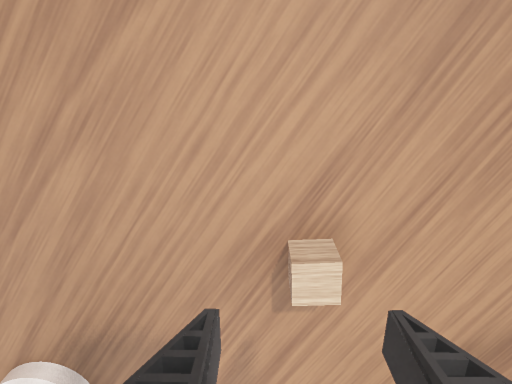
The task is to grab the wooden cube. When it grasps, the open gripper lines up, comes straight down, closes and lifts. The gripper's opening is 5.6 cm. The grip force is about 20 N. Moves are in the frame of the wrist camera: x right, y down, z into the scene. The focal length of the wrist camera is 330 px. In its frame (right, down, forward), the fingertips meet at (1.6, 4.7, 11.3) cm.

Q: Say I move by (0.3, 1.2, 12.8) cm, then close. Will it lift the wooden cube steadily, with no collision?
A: No.

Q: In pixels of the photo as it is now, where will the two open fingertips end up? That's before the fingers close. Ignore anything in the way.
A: (243, 273) and (319, 273)

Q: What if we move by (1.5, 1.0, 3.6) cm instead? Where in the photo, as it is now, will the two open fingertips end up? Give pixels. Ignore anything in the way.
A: (263, 320) and (388, 321)

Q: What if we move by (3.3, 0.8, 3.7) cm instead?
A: (301, 312) and (425, 313)

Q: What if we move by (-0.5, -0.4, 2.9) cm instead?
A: (214, 293) and (345, 294)
